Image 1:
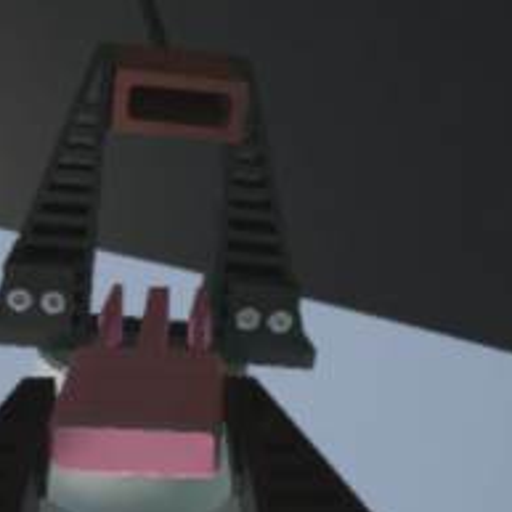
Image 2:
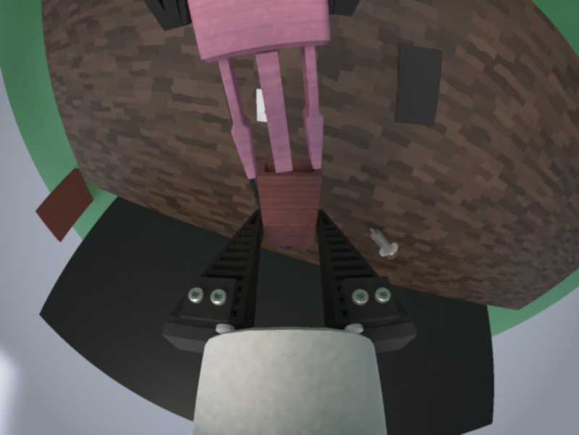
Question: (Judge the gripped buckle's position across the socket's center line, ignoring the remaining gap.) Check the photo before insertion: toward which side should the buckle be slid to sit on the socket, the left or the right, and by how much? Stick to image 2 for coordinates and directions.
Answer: The right, 1.8 mm
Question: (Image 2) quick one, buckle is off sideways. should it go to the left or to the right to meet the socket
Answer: to the right
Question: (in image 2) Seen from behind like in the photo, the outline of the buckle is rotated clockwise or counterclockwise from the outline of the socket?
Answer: counterclockwise
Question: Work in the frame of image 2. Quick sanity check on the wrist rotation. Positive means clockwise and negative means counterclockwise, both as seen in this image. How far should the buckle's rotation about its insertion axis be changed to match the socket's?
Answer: 6°
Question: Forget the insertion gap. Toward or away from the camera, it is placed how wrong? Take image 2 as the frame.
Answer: Too much toward the camera
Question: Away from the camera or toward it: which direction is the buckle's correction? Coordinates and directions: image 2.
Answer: Away from the camera.
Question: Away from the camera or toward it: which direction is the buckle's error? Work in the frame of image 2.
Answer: Toward the camera.
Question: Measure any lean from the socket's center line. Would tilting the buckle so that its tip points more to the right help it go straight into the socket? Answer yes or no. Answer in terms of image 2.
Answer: no
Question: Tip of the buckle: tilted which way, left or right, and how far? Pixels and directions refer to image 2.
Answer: 6° to the right
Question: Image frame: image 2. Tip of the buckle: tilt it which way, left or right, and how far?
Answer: 6° to the left
